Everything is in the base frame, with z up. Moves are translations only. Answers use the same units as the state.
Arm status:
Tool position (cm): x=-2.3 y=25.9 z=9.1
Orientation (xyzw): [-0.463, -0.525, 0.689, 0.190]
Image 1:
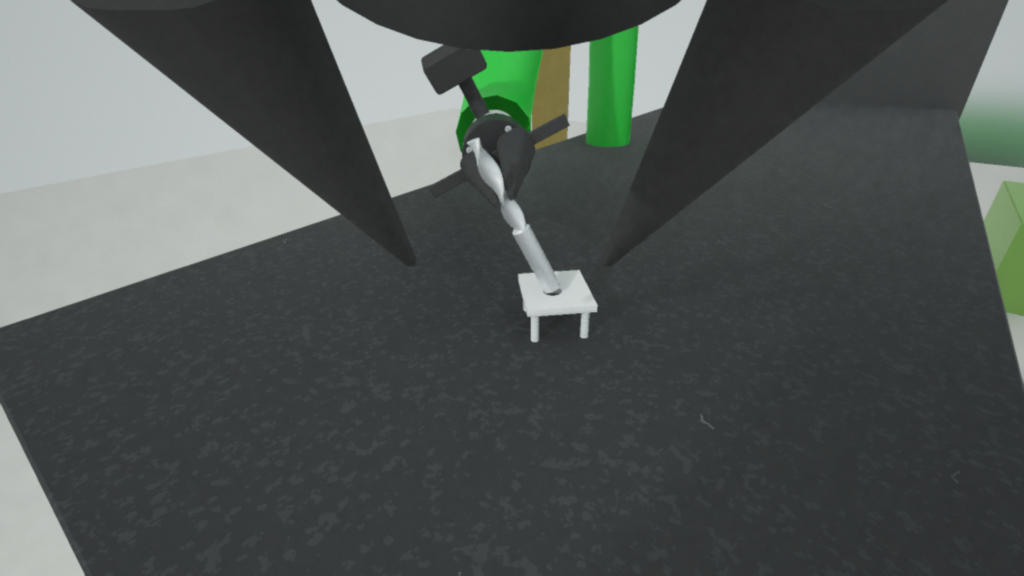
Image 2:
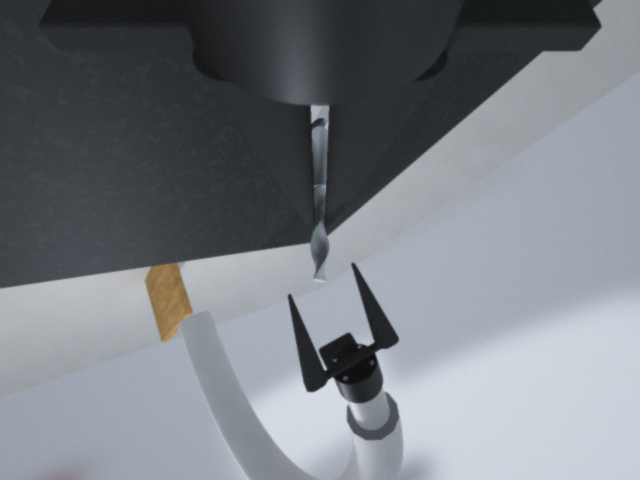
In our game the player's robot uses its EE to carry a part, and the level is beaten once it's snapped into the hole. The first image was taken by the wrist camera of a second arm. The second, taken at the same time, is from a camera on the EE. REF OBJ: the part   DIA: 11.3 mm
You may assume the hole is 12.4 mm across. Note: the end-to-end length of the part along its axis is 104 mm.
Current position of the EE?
x=-2.3 y=25.9 z=9.1
